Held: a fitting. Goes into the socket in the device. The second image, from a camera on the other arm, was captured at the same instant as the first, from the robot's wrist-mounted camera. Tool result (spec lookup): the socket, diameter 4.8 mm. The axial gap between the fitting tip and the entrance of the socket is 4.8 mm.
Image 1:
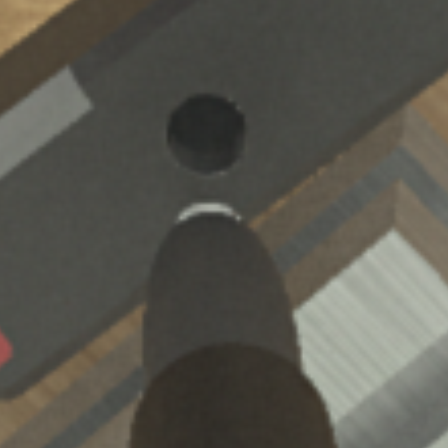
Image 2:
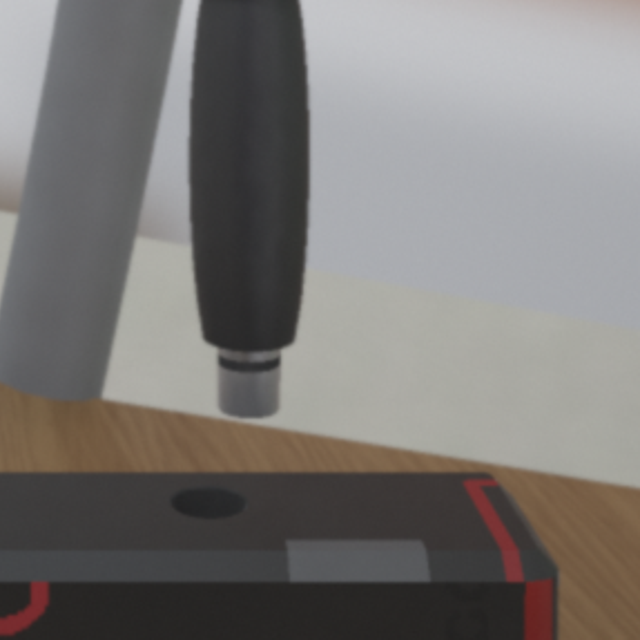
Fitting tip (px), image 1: (208, 237)
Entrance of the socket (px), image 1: (207, 135)
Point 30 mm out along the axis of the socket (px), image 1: (230, 320)
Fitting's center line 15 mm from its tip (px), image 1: (219, 334)
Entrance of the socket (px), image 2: (208, 501)
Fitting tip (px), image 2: (248, 408)
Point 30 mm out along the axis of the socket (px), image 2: (209, 33)
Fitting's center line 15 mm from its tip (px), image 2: (249, 183)
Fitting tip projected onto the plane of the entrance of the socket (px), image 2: (248, 479)
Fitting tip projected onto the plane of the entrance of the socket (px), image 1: (205, 210)

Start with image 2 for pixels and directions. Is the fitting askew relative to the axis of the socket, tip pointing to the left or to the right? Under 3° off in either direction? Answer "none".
none

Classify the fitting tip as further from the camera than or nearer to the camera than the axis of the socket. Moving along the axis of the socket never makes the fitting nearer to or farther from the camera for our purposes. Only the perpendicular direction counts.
Further

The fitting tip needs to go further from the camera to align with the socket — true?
No

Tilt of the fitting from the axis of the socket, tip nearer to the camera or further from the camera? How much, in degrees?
0.0°

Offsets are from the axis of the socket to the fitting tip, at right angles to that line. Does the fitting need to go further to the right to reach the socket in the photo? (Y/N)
N

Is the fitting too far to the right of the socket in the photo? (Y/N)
Y

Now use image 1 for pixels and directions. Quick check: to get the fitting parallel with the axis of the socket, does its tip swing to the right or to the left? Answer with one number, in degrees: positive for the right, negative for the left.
0.0
